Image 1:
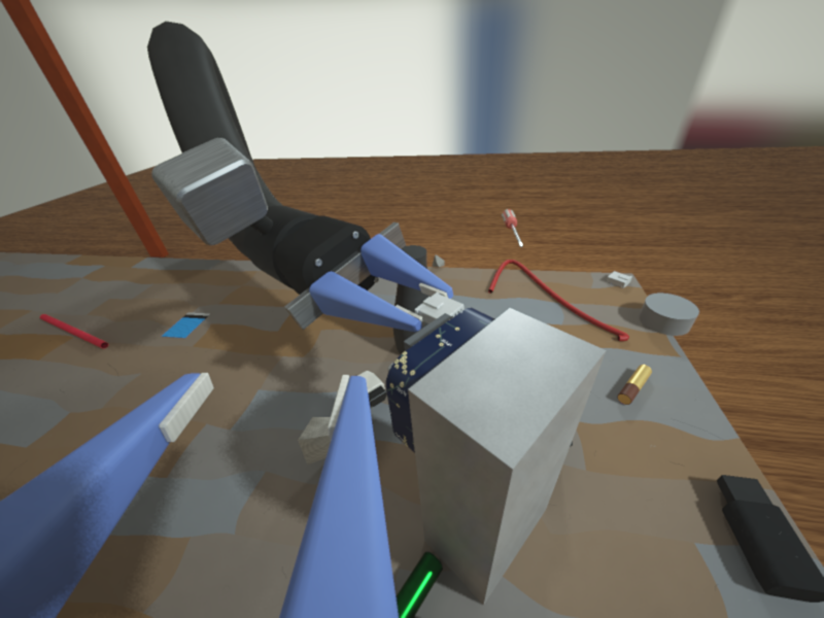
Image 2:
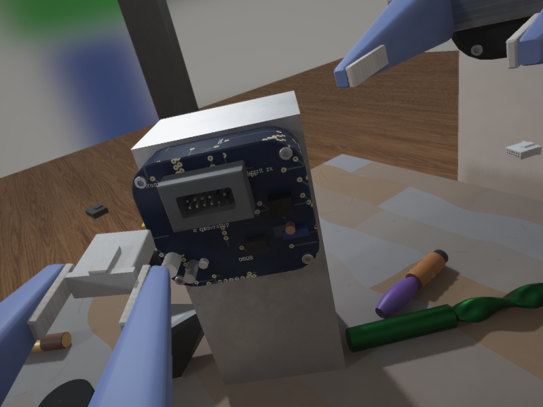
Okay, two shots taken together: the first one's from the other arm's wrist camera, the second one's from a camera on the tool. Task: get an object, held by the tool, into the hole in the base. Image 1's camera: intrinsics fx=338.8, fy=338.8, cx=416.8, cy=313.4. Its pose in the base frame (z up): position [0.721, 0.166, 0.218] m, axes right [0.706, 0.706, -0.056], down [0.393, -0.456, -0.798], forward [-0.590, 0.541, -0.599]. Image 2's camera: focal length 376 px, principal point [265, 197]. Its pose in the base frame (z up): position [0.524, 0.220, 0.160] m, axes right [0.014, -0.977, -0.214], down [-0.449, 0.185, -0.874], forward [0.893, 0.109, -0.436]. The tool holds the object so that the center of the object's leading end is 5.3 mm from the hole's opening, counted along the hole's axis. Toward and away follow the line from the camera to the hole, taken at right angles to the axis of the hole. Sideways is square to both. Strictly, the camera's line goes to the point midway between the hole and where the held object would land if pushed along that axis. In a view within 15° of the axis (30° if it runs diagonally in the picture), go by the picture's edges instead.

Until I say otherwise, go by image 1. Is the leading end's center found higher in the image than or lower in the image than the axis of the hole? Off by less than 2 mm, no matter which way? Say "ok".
higher
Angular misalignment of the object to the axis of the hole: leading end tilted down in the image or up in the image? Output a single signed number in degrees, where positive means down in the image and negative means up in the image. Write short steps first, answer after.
Leading end at [454, 317]
20 mm back along its center line: [427, 306]
If it were straight, that would be at [427, 304]
The difference has a component of 1.7 px down in the image
At about 1.72 px/mm, that's 1.7 / 1.72 = 1.0 mm
Its tail end leans asin(1.0 / 20) = 3° that way, so its leading end points up in the image
Final answer: -3
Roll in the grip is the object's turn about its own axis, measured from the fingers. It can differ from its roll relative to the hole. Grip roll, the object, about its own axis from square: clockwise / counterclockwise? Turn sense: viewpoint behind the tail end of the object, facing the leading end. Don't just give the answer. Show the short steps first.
Across its leading end, its midline runs from [443, 327] to [464, 309]
Square in the fingers, that would run from [443, 328] to [464, 307]
So it's rolled about 7° counterclockwise
Final answer: counterclockwise
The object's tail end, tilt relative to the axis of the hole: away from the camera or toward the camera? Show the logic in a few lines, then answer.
Leading end at [454, 317]
20 mm back along its center line: [427, 306]
If it were straight, that would be at [427, 304]
The difference has a component of 1.1 px away from the camera
At about 0.99 px/mm, that's 1.1 / 0.99 = 1.1 mm
Its tail end leans asin(1.1 / 20) = 3° that way, so its leading end points toward the camera
Final answer: away
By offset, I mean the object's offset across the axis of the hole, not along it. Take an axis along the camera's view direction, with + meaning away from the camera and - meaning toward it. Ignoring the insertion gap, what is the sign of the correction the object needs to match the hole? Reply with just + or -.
-
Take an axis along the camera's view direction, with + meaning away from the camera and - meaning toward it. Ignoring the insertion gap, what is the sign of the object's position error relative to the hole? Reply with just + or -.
+
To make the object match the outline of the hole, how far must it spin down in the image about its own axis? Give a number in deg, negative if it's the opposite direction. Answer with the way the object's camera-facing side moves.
-6
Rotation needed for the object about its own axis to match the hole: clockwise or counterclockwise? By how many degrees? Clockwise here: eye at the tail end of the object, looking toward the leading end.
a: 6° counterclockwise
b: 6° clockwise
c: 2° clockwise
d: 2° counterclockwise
a
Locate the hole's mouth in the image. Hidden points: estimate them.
[425, 340]
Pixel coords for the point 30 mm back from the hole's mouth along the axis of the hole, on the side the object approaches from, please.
[385, 315]
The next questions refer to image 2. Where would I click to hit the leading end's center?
[126, 240]
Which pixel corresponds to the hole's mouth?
[206, 203]
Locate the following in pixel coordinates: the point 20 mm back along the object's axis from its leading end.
[103, 284]
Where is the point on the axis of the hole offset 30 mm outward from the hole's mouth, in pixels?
[187, 258]
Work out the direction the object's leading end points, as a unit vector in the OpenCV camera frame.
[0.00, -0.51, 0.86]
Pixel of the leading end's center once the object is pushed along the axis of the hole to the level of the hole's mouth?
[131, 232]
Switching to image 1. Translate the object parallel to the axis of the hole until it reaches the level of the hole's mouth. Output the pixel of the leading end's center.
[461, 321]
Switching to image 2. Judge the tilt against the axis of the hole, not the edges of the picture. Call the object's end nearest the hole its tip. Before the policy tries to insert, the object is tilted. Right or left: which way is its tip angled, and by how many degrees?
Left, 3 degrees
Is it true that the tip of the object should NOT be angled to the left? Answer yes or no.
yes
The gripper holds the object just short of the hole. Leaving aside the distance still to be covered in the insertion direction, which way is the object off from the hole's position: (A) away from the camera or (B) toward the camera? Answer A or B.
A
